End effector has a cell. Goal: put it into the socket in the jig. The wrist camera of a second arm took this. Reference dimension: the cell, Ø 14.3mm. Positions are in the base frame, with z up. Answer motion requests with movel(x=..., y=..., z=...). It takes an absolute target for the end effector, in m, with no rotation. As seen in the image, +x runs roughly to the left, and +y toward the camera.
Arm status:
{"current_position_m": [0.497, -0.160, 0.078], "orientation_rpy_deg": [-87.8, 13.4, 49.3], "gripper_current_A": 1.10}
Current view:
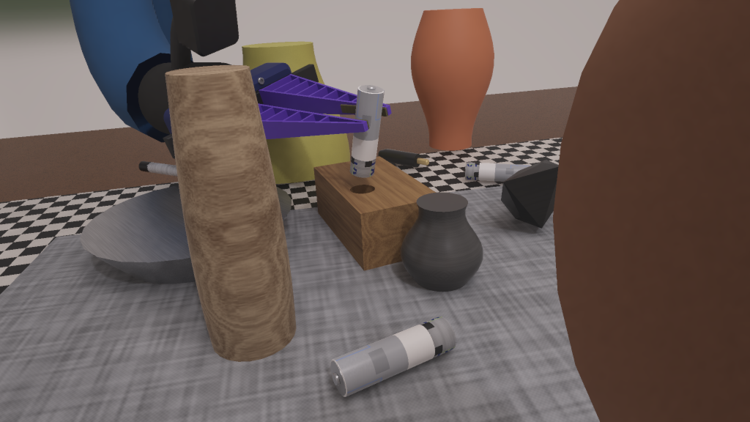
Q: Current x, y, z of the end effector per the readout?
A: [0.497, -0.160, 0.078]
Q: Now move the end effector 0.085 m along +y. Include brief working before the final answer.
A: Now at [0.497, -0.160, 0.078]
Move by [0.000, 0.085, 0.000]
x: 0.497 + 0.000 = 0.497
y: -0.160 + 0.085 = -0.075
z: 0.078 + 0.000 = 0.078
Answer: movel(x=0.497, y=-0.075, z=0.078)
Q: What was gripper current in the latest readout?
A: 1.10 A
